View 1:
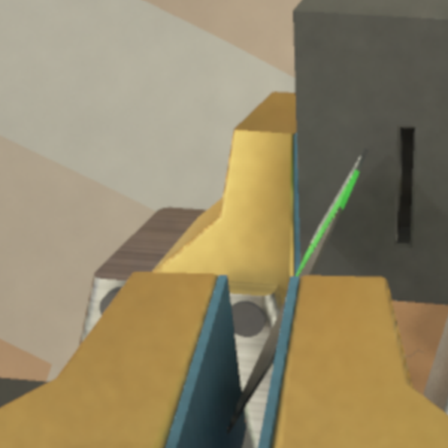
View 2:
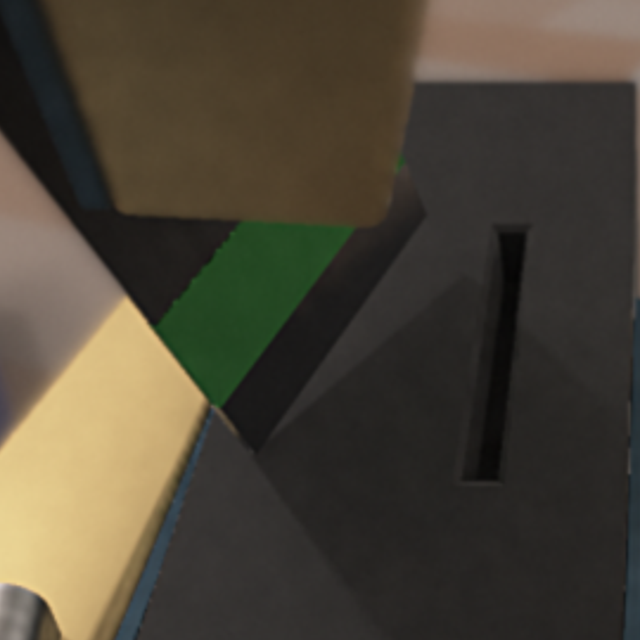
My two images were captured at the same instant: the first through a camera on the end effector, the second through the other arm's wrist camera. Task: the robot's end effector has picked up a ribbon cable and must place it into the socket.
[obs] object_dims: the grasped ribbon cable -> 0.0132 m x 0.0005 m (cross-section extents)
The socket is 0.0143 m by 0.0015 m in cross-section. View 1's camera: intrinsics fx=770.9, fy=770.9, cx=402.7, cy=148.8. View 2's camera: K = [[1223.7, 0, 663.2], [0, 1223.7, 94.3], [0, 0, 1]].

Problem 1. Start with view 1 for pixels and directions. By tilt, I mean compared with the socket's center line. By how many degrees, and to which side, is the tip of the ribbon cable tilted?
5° to the right
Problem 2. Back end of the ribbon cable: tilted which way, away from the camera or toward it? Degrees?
Away from the camera, 9°
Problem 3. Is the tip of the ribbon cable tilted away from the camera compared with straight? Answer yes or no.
no
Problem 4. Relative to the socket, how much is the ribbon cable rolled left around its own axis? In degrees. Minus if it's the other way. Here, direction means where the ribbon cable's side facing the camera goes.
-26
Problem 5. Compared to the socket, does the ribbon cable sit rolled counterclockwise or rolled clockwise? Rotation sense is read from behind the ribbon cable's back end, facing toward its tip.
Clockwise
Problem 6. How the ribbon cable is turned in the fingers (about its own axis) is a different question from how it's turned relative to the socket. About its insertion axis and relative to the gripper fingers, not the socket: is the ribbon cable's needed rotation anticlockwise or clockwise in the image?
anticlockwise
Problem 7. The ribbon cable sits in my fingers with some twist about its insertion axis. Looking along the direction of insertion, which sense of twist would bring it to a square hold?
Counterclockwise
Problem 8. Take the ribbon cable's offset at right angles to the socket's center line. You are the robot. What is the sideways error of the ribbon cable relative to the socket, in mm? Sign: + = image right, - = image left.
-6.6 mm
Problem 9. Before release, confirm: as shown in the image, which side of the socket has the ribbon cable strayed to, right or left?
Left
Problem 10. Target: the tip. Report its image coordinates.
[341, 191]
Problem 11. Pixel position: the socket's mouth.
[405, 188]
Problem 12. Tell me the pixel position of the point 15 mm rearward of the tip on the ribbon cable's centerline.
[298, 286]
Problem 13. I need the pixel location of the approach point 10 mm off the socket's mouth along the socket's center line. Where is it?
[396, 237]
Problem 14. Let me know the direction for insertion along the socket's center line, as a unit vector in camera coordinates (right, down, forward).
[0.09, -0.42, 0.90]
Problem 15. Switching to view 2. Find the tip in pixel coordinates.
[343, 325]
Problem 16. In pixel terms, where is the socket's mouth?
[497, 340]
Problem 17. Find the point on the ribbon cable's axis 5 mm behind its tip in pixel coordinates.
[307, 261]
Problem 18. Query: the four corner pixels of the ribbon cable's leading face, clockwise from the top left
[418, 213], [426, 216], [257, 453], [248, 449]
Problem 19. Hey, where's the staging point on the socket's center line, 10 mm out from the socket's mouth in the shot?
[475, 180]
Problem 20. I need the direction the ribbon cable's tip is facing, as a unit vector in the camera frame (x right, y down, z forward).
[0.11, 0.67, 0.73]
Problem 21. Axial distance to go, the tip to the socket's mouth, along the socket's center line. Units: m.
0.0013 m
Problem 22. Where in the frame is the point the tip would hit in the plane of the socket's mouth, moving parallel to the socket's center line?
[348, 344]
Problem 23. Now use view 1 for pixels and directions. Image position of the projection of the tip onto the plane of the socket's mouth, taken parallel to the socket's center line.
[343, 186]
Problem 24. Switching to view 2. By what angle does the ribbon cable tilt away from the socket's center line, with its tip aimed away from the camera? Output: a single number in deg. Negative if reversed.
6
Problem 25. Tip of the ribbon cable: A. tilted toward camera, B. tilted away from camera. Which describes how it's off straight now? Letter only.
B
